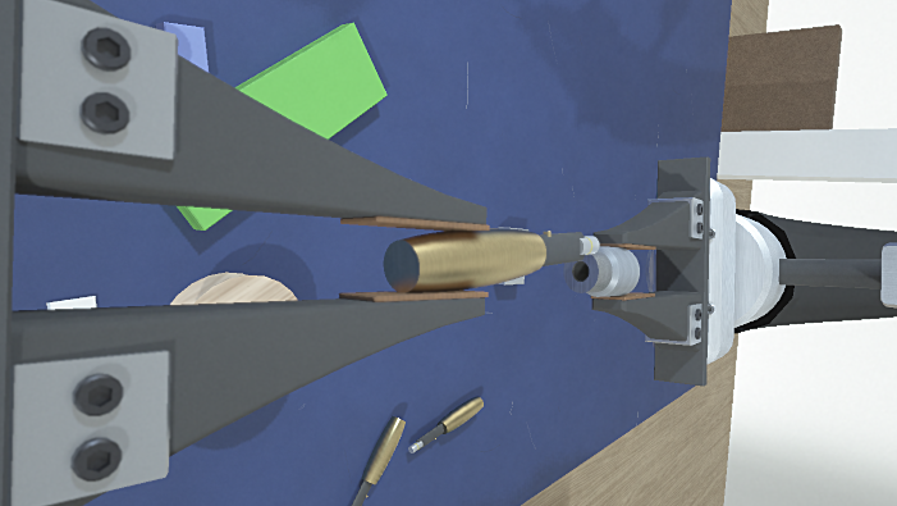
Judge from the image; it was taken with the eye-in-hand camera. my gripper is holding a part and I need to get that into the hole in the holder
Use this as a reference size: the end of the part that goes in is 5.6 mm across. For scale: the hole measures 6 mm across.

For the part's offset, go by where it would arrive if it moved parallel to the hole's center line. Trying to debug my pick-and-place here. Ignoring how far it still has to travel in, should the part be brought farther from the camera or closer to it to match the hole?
Farther
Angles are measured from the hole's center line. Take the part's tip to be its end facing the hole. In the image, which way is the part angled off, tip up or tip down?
Tip up
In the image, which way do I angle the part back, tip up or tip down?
Tip down
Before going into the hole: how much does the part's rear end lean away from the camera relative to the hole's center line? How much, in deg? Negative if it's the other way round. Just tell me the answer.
-5
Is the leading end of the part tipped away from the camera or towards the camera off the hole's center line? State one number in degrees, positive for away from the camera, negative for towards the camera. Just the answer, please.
5
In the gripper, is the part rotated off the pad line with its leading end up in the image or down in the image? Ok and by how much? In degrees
Up, 5°
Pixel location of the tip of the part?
[591, 245]
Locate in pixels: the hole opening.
[580, 271]
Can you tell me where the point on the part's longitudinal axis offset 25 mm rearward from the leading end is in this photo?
[547, 249]
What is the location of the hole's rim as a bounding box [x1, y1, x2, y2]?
[573, 262, 588, 281]
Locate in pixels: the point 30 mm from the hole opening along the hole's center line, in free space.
[517, 271]
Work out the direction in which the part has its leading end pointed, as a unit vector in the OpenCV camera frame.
[0.59, -0.07, 0.80]
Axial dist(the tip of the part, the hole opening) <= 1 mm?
Yes
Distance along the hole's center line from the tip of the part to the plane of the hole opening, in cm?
0.05 cm
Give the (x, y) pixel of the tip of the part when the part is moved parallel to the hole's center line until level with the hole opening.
[592, 245]
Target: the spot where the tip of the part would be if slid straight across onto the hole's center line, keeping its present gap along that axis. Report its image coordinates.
[579, 271]
